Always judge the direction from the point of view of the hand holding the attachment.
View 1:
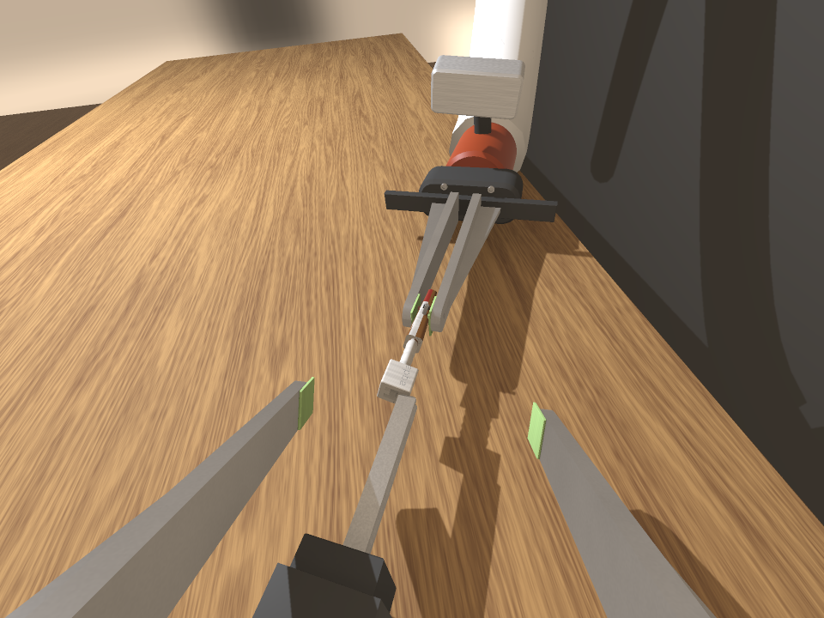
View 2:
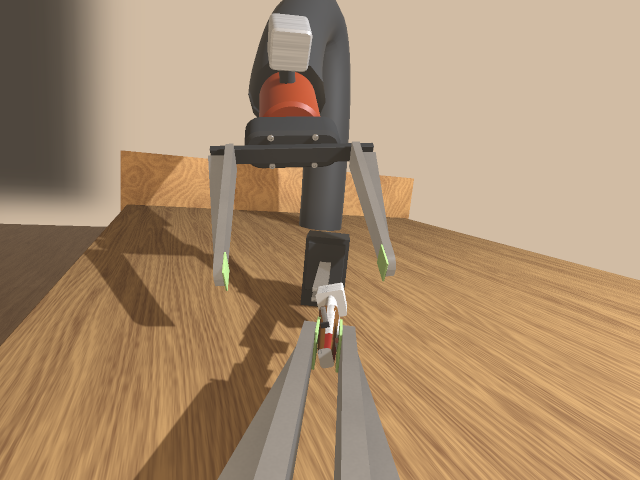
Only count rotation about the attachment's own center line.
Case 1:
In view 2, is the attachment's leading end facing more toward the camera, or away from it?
Away
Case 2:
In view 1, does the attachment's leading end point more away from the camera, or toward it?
Toward
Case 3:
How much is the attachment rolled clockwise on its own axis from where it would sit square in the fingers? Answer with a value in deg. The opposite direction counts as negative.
-16.7
